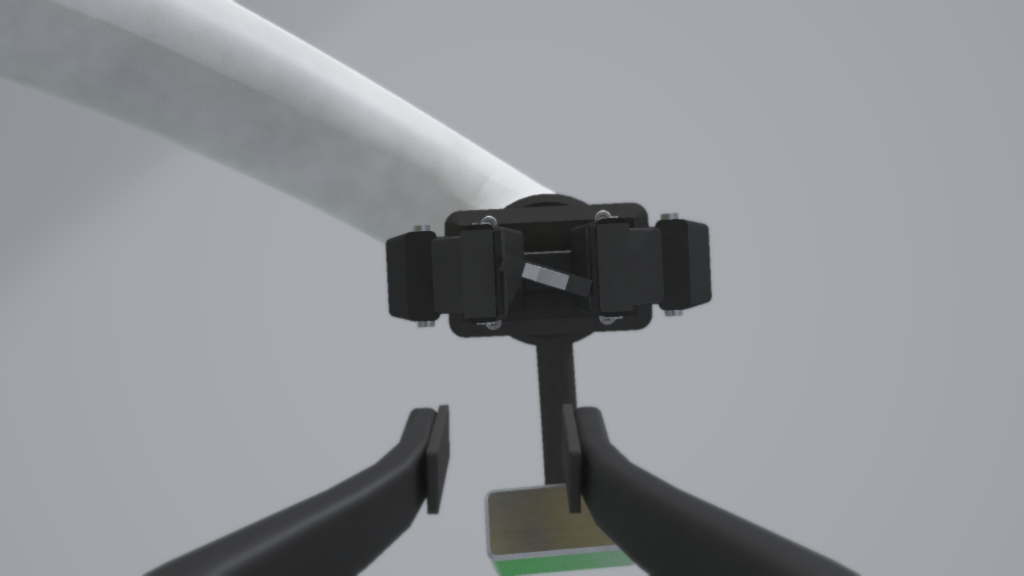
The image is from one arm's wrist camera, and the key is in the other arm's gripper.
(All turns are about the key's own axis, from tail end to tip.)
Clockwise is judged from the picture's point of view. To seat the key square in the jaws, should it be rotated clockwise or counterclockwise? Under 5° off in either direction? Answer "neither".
counterclockwise

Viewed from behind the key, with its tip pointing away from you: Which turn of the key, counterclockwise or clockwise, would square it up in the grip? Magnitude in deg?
clockwise, 20°

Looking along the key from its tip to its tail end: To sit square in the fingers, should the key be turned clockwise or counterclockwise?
counterclockwise

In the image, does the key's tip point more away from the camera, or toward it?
toward

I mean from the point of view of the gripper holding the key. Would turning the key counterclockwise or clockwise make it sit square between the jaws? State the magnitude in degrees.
clockwise, 20°
